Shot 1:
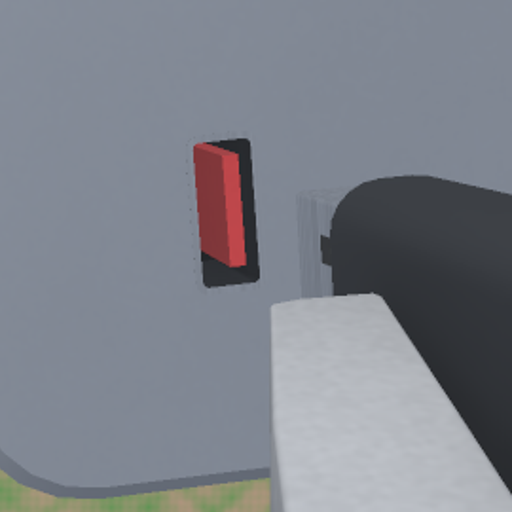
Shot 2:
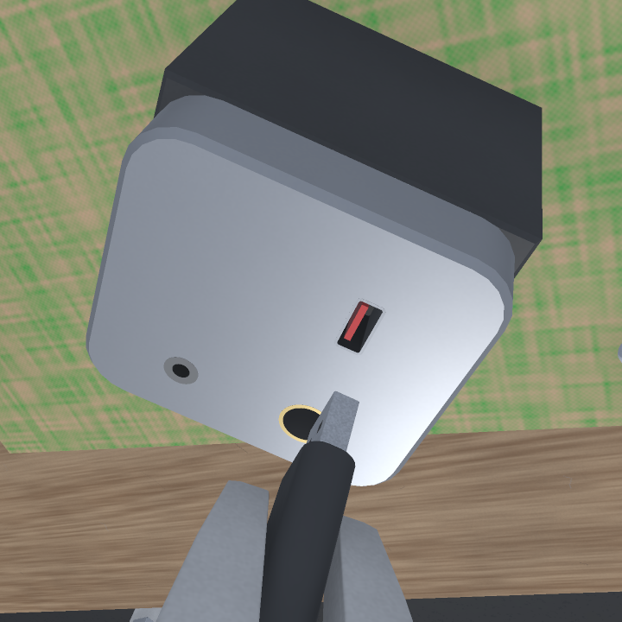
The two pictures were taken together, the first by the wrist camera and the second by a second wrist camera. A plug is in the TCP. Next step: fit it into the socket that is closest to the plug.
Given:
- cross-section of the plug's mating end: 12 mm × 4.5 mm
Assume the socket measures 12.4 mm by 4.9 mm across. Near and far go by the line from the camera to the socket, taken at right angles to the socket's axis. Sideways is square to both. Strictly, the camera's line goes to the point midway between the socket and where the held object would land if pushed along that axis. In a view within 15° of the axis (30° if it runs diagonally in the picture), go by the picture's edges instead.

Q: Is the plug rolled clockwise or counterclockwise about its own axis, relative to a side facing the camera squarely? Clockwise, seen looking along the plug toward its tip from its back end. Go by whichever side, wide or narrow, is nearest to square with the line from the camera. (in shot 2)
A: Clockwise
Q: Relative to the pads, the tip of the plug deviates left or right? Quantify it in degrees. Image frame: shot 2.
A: 6 degrees right
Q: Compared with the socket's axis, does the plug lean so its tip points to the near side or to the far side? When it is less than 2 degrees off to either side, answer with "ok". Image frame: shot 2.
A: ok
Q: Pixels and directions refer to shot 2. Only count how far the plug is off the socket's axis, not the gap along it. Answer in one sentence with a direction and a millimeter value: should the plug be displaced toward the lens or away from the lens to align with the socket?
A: It should be displaced 0.9 mm away from the lens.
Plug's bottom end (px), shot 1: [330, 273]
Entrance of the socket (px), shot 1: [226, 213]
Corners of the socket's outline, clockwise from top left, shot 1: [192, 143], [249, 137], [260, 281], [203, 288]
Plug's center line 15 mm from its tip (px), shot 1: [418, 310]
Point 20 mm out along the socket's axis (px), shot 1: [307, 250]
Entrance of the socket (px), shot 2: [359, 327]
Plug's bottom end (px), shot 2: [334, 416]
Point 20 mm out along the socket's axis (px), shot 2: [338, 399]
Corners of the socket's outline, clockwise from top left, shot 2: [359, 300], [383, 310], [358, 353], [336, 343]
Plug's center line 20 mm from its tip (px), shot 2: [305, 514]
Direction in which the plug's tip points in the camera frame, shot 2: [0.24, -0.62, 0.74]
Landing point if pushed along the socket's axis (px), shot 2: [361, 324]
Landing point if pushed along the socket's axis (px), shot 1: [227, 223]
